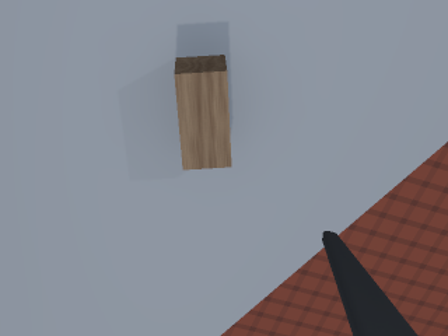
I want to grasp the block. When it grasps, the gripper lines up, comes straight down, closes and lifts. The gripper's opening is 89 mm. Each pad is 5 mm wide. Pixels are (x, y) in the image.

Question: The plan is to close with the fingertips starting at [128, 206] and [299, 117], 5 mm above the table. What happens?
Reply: A finger catches its edge, and pushes it aside.
